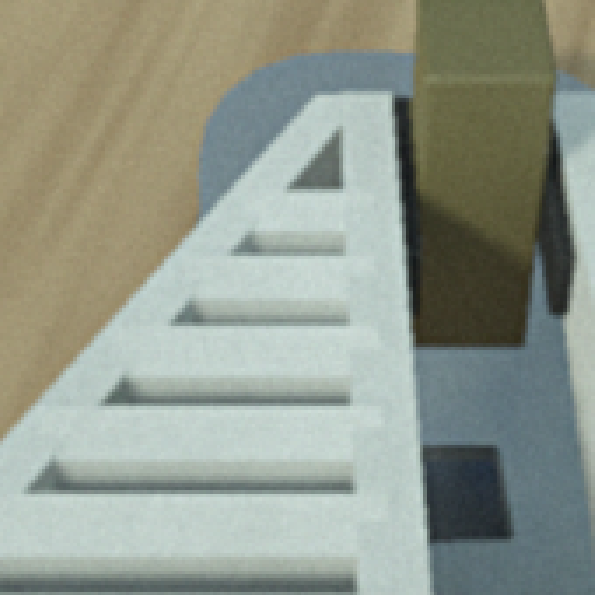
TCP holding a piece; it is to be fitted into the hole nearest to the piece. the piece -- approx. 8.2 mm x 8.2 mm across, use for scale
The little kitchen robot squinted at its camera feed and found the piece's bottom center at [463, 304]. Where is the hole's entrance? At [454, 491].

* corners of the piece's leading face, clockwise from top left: [402, 260], [514, 260], [526, 350], [408, 350]
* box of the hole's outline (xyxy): [396, 444, 515, 542]
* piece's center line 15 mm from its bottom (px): [475, 153]
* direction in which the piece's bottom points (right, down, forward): [0.00, 0.81, 0.58]
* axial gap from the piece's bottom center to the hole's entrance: 22.8 mm
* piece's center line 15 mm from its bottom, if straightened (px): [495, 163]

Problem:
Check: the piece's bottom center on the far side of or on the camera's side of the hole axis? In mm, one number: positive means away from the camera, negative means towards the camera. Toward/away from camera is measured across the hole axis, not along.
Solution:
0.1

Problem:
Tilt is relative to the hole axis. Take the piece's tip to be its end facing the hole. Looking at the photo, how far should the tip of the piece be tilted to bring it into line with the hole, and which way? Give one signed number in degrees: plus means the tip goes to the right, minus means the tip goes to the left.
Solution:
-5°

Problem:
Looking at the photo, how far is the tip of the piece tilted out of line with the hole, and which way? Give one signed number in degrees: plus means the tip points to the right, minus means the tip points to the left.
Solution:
5°

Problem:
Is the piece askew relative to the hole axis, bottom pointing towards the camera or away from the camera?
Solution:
towards

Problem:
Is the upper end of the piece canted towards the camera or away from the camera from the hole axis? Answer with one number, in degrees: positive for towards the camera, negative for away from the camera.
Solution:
-2

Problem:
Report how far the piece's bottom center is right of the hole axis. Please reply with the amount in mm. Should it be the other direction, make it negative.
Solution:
-2.5

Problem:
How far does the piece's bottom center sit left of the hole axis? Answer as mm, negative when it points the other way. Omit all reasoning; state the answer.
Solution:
2.5

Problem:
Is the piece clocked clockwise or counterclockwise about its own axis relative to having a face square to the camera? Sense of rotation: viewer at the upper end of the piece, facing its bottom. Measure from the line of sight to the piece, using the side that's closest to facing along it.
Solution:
counterclockwise
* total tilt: 5°
